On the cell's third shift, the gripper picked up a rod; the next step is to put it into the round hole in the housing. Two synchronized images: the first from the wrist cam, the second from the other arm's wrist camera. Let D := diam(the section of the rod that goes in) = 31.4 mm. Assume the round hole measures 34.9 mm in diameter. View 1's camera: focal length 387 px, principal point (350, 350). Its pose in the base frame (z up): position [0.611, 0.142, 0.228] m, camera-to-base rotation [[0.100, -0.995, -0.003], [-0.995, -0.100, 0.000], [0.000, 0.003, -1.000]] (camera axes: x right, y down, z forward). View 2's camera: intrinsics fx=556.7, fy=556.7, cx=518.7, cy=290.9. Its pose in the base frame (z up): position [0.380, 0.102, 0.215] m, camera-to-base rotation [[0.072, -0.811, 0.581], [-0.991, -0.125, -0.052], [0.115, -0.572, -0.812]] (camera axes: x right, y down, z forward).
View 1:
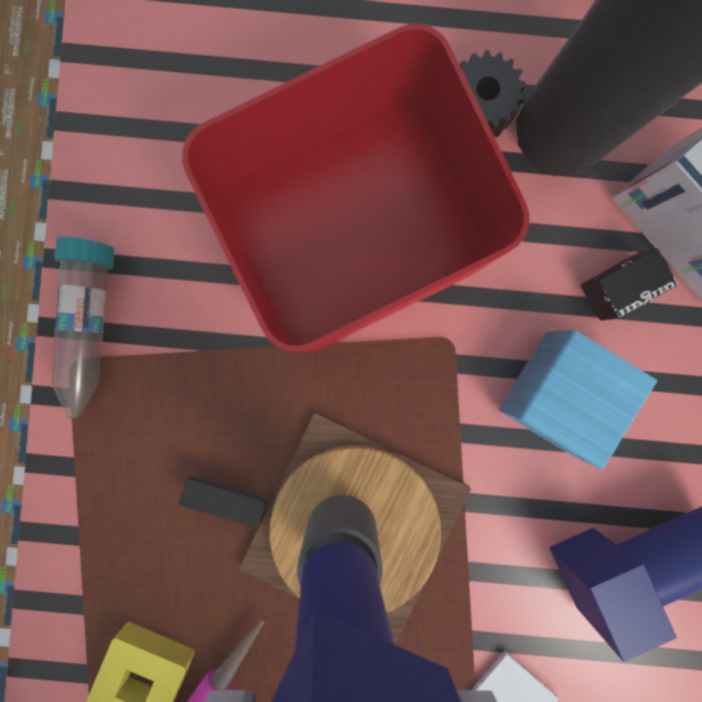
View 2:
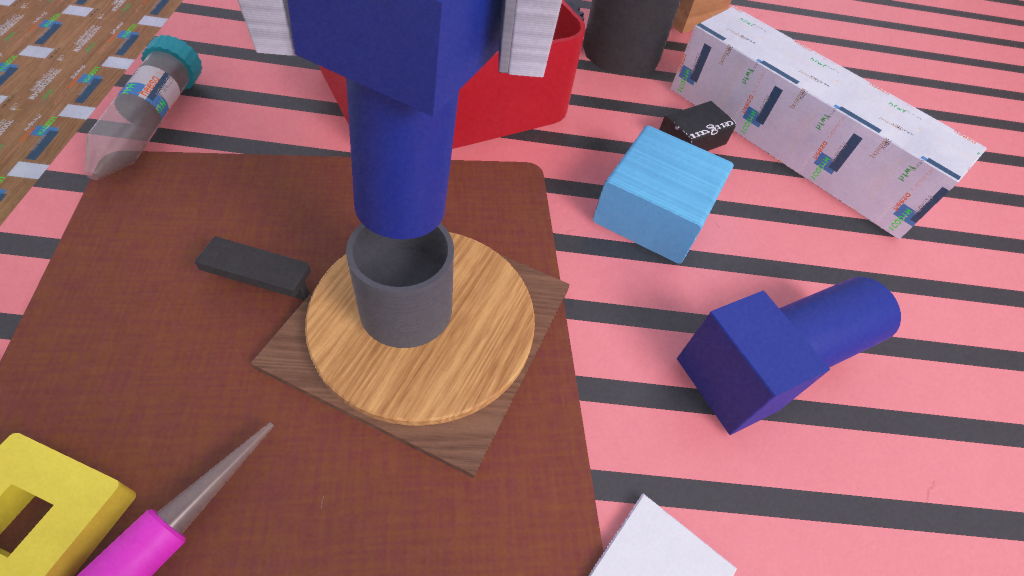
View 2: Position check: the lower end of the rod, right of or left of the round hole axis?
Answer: Right

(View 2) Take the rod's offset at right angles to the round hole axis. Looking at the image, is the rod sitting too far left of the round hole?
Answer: No

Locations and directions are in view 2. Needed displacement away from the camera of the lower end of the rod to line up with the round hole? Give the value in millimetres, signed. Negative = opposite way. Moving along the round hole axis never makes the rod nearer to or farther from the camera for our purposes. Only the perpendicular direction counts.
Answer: -5.6

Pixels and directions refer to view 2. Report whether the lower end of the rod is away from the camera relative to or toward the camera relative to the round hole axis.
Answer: Away

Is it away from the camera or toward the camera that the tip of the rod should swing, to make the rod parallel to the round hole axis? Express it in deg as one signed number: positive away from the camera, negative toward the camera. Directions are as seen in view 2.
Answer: 0

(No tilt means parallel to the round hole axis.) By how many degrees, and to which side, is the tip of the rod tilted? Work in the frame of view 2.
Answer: 4° to the left

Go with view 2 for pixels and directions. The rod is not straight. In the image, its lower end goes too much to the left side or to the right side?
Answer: left
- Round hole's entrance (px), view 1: (339, 570)
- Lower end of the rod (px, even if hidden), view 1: (339, 577)
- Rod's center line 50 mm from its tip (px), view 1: (346, 674)
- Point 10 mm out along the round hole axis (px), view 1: (339, 583)
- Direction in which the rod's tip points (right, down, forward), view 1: [-0.07, 0.02, 1.00]
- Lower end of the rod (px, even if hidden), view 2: (400, 209)
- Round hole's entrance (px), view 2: (400, 248)
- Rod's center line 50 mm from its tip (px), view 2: (403, 87)
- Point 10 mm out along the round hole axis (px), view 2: (399, 231)
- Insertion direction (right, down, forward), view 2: [-0.11, 0.57, 0.81]
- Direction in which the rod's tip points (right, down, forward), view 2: [-0.19, 0.58, 0.79]
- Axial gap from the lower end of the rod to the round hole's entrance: 15.0 mm
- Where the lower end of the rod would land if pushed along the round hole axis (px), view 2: (402, 237)
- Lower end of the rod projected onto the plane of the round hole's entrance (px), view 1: (340, 558)
